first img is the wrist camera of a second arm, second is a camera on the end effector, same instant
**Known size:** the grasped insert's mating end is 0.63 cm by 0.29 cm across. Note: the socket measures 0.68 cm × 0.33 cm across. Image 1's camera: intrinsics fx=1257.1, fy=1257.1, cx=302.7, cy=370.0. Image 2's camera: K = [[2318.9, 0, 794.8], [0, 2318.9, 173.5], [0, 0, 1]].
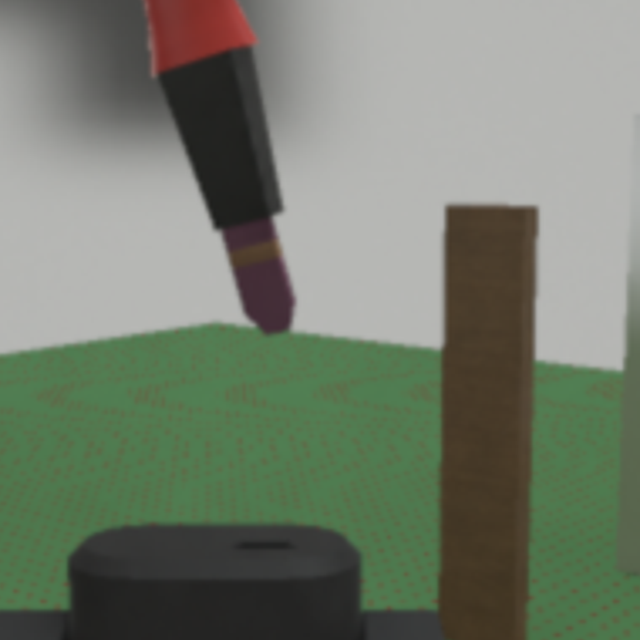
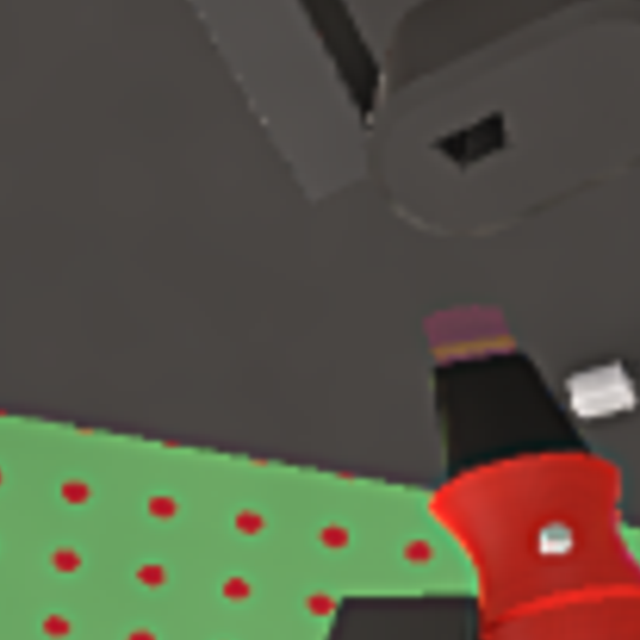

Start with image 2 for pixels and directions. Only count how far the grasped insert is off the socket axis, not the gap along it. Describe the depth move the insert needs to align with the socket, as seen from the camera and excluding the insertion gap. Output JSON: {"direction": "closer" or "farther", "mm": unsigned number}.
{"direction": "closer", "mm": 3.6}
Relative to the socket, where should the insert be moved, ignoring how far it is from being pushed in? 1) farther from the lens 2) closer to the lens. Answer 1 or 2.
2
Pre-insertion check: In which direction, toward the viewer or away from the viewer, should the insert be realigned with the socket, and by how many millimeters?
Toward the viewer, 3.6 mm
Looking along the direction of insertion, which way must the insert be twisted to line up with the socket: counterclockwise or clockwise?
counterclockwise
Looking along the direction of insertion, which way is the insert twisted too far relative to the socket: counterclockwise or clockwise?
clockwise
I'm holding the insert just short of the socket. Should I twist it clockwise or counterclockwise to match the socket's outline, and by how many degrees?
Counterclockwise, 26 degrees.
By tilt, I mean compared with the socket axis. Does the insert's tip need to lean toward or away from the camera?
It needs to lean toward the camera.
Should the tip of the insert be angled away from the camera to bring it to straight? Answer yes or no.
no
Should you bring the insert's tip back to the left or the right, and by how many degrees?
The right, 12°
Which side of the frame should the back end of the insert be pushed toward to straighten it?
Left
